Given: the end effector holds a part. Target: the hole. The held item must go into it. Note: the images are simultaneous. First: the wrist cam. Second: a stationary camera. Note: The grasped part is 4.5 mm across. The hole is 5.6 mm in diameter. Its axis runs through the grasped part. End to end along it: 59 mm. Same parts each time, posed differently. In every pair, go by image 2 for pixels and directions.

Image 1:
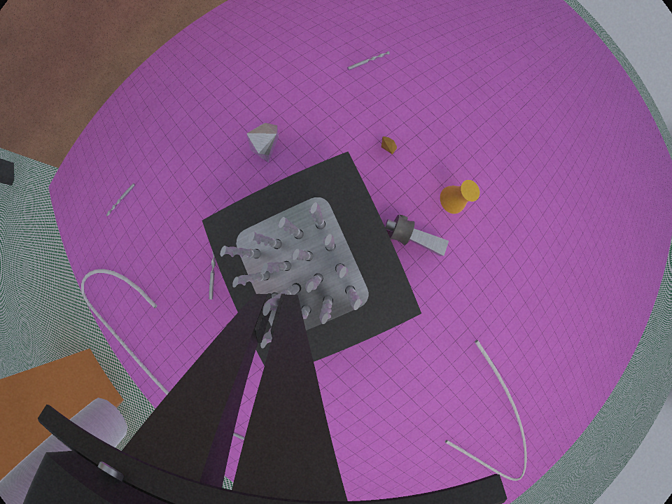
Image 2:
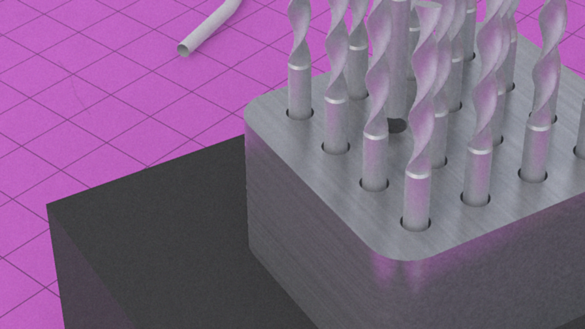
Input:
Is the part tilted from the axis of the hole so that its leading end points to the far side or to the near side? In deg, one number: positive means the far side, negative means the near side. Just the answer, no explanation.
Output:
0
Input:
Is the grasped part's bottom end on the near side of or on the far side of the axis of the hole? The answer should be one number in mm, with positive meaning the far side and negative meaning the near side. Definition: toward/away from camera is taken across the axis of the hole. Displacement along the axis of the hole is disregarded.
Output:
0.0

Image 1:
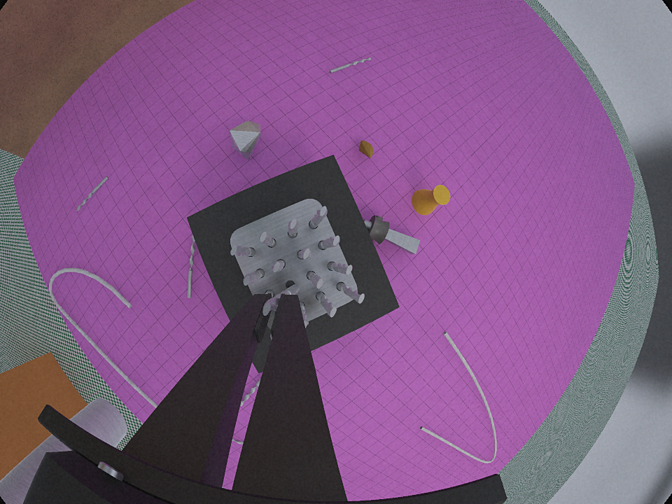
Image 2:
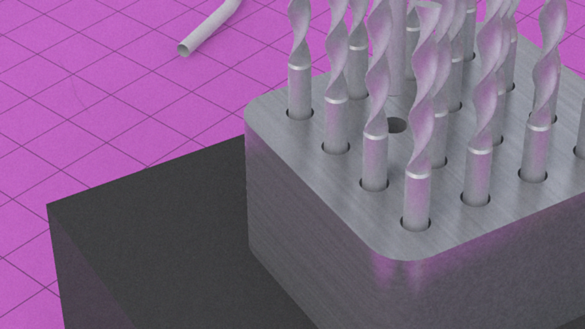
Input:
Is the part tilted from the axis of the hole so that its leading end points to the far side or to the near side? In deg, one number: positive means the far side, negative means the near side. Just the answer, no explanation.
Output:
-10
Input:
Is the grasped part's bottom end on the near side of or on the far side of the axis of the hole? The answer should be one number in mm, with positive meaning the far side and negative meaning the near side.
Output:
-2.9
